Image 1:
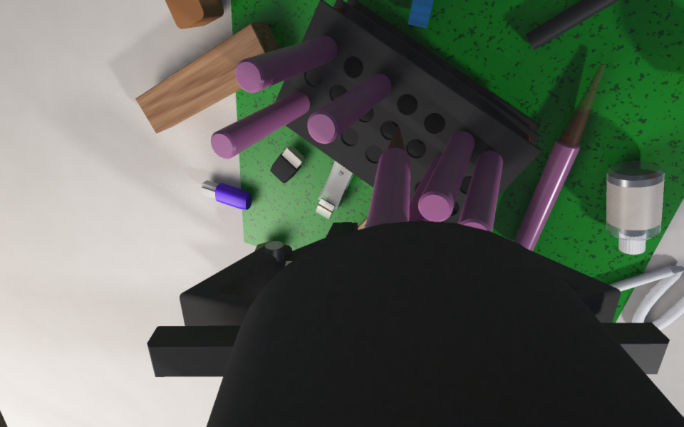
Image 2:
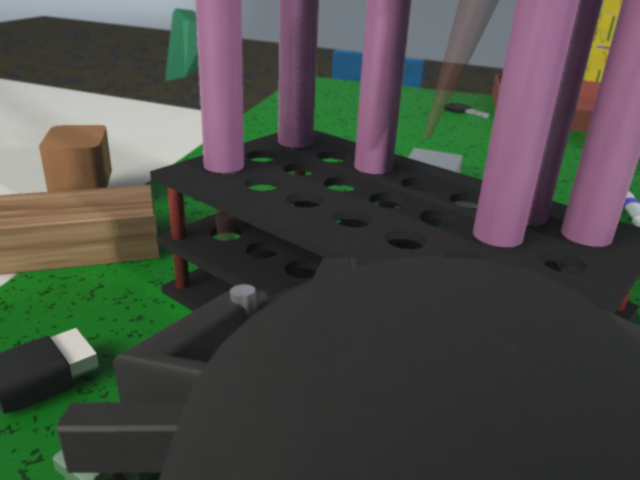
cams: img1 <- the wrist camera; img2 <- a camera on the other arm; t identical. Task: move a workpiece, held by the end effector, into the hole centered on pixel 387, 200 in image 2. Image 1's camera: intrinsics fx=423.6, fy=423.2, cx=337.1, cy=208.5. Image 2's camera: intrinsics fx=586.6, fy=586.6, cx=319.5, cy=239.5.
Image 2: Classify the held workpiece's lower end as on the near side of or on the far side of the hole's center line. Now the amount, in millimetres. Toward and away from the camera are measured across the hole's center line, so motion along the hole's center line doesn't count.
far side, 7.0 mm
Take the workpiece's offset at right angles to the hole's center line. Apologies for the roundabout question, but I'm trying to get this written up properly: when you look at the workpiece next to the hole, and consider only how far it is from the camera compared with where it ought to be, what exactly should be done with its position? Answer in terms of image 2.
Move it closer to the camera
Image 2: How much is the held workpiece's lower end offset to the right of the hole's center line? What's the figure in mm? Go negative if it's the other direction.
9.5
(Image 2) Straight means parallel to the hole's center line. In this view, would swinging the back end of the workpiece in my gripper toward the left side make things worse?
No
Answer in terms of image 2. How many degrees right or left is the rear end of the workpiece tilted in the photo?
13° right.
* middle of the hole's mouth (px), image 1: (389,130)
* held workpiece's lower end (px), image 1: (398,130)
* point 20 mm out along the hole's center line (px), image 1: (379,141)
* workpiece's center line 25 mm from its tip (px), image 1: (396,146)
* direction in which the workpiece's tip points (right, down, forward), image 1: [0.16, -0.46, 0.87]
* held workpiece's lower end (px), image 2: (427,137)
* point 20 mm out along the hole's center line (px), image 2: (394,137)
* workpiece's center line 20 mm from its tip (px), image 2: (451,72)
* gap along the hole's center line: 18.9 mm
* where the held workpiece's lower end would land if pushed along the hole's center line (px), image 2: (419,194)
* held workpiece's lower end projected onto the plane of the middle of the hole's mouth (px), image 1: (407,120)
